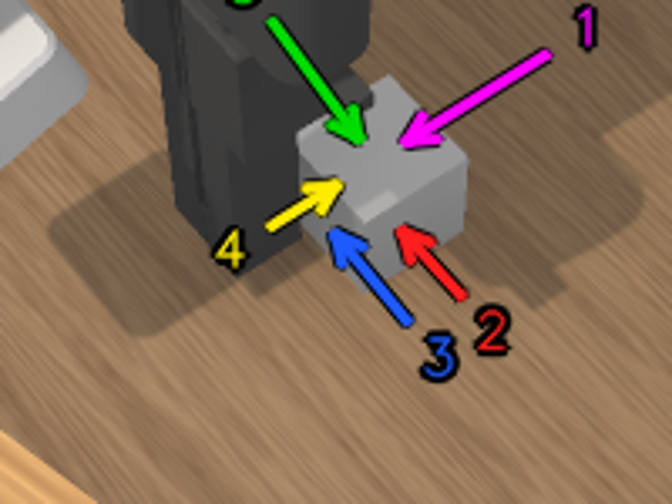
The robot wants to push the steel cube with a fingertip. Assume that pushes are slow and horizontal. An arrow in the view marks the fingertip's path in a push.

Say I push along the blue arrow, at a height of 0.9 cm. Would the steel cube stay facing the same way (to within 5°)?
No.
